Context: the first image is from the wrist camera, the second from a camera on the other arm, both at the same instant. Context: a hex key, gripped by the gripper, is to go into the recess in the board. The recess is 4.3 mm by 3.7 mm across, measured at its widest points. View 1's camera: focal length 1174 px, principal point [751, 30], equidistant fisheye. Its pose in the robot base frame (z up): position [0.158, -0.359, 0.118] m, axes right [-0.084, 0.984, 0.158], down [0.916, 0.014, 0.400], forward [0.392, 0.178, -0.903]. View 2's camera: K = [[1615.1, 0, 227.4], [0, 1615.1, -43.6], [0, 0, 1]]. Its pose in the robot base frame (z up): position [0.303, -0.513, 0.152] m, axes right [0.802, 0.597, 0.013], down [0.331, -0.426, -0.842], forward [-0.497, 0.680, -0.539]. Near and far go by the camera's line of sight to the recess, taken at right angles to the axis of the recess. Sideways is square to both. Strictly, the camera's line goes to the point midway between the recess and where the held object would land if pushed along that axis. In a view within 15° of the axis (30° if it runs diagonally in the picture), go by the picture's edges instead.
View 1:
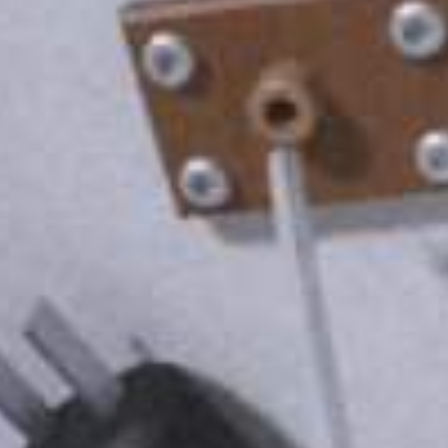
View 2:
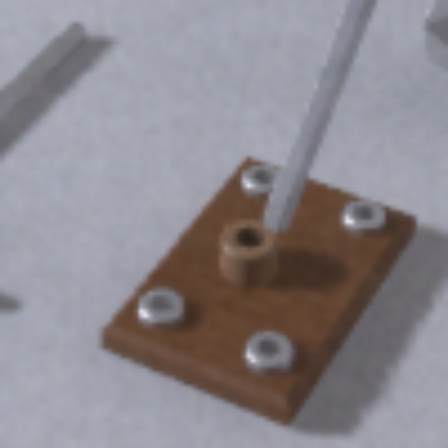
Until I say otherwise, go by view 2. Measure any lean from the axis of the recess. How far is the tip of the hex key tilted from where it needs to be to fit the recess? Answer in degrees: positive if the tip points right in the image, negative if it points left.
-16.2°

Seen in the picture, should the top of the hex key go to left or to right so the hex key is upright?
left

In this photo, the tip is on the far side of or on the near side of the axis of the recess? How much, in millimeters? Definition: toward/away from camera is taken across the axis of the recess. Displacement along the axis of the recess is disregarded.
1 mm to the near side

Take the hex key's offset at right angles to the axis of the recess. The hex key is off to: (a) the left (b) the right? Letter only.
b

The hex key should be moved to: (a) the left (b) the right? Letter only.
a

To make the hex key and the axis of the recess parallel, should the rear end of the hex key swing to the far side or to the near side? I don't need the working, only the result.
near side

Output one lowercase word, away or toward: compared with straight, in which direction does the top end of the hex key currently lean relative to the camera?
away

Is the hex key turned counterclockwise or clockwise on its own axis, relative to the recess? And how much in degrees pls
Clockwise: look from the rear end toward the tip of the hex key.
Can't tell exactly from this view: somewhere between 27.0° clockwise and 7.0° counterclockwise. I'd look again from closer, or from another side.
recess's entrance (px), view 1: [281, 115]
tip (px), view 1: [283, 160]
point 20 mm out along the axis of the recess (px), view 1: [239, 219]
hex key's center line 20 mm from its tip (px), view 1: [304, 297]
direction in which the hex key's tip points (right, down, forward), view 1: [-0.39, -0.53, 0.75]
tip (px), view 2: [274, 225]
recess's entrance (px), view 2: [249, 237]
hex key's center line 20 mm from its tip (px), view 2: [325, 94]
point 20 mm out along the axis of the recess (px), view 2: [252, 113]
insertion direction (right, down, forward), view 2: [-0.01, 0.84, 0.54]
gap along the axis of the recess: 3 mm
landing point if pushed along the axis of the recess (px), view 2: [273, 245]
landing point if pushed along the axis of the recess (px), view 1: [289, 143]

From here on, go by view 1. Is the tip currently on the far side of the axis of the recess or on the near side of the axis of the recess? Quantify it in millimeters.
3 mm to the far side

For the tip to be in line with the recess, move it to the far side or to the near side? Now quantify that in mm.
3 mm to the near side
